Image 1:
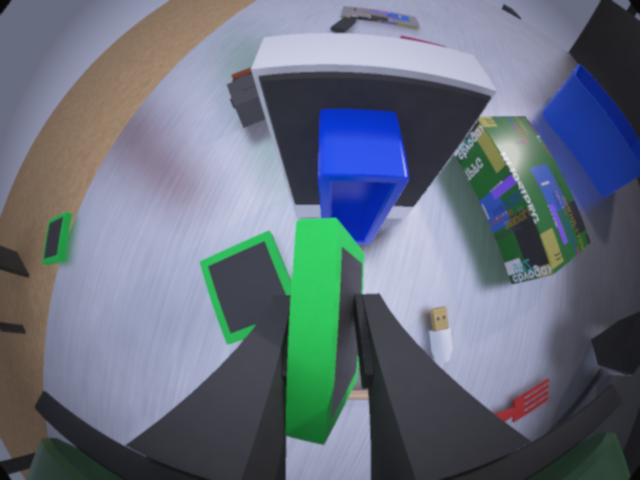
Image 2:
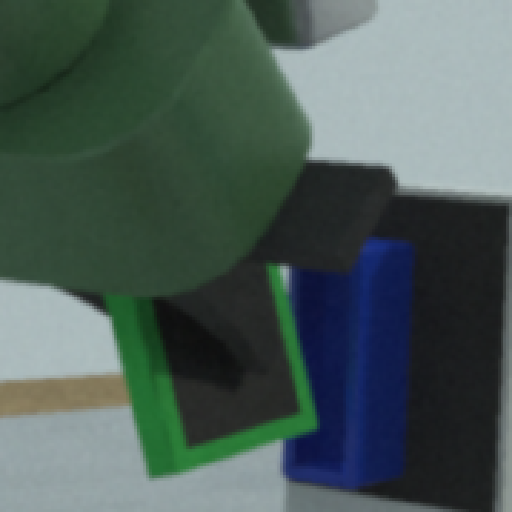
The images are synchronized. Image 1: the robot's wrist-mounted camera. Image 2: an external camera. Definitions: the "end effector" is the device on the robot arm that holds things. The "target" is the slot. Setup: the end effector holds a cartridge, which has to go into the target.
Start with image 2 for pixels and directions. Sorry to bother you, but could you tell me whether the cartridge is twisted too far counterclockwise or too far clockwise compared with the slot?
Counterclockwise
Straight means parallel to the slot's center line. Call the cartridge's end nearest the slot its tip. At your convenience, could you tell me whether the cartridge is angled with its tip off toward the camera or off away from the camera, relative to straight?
Toward
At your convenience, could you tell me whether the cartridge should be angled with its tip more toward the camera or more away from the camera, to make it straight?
Away
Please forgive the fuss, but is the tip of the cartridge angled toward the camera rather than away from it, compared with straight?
Yes
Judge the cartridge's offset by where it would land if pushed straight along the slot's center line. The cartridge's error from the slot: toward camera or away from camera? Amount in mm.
Away from camera, 2.9 mm.
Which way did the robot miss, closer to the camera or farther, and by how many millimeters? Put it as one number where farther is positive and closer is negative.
+2.9 mm
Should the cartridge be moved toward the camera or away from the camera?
toward the camera
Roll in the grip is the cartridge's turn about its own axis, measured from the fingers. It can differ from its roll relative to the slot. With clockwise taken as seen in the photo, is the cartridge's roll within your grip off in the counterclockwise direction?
Yes
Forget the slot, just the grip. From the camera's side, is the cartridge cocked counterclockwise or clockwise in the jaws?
counterclockwise
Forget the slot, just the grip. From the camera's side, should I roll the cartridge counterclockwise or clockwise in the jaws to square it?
clockwise
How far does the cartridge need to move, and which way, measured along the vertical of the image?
7.9 mm toward the bottom
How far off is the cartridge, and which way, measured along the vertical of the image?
7.9 mm toward the top
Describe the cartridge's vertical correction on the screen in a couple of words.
Move it down
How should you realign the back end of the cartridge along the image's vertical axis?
Tilt it up
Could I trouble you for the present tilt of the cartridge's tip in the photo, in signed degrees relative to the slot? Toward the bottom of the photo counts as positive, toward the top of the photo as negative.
-5°
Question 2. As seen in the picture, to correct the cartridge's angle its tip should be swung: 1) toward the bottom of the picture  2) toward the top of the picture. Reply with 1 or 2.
1
